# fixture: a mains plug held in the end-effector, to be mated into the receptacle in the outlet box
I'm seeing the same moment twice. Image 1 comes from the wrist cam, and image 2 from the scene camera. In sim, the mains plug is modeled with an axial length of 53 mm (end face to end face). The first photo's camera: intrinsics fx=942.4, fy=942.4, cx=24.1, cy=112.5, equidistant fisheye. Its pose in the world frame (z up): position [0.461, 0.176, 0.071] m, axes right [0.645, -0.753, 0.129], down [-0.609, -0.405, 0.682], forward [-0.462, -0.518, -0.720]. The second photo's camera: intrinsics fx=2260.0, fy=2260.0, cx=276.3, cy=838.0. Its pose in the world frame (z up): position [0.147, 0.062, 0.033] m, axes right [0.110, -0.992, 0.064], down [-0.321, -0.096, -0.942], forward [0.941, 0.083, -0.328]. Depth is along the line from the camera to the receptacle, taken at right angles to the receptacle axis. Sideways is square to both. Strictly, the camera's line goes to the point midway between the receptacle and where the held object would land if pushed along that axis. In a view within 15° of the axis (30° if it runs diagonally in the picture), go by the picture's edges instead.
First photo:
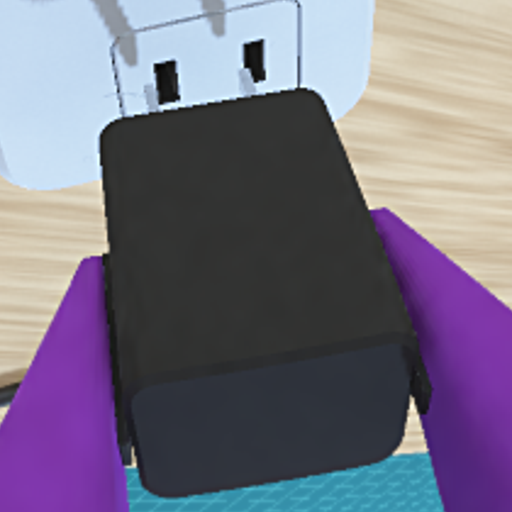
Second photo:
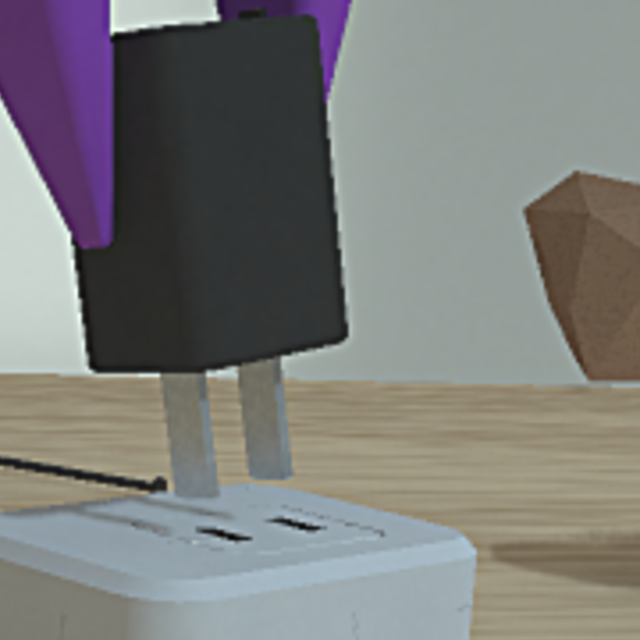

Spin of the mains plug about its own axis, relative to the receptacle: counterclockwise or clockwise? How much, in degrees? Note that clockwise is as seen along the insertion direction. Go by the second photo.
0°

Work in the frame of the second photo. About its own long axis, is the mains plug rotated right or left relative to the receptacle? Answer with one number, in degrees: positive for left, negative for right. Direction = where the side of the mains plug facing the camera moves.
0

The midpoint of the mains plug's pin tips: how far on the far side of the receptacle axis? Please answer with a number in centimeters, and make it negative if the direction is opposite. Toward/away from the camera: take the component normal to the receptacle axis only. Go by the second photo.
-0.11

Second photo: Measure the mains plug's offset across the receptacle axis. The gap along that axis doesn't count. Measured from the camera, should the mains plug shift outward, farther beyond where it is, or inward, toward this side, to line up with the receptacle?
Outward

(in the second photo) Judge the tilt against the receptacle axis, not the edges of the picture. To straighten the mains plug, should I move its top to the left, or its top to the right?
Top to the right

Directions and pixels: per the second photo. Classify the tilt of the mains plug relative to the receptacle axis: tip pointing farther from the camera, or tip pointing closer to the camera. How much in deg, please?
closer, 1°

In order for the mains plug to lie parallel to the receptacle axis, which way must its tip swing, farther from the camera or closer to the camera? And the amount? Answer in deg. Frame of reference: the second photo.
farther, 1°

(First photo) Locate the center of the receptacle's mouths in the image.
(210, 72)

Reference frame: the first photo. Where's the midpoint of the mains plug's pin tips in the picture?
(198, 93)

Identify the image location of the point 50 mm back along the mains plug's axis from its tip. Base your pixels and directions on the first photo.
(269, 400)

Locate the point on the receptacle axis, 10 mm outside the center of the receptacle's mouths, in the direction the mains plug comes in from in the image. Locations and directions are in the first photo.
(231, 122)

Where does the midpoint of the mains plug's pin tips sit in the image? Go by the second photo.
(235, 488)

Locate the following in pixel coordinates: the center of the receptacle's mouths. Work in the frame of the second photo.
(259, 529)

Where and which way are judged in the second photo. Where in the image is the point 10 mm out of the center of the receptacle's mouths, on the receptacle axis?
(264, 448)

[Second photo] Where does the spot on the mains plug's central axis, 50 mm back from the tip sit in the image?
(185, 59)

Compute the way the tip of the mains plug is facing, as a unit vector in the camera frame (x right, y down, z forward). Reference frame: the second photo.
[0.11, 0.95, 0.30]

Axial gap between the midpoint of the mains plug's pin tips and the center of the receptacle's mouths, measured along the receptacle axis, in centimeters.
0.50 cm

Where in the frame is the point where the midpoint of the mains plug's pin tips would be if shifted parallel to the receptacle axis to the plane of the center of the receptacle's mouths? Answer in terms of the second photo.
(232, 529)

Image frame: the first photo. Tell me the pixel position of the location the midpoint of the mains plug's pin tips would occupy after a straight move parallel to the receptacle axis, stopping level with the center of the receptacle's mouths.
(188, 69)
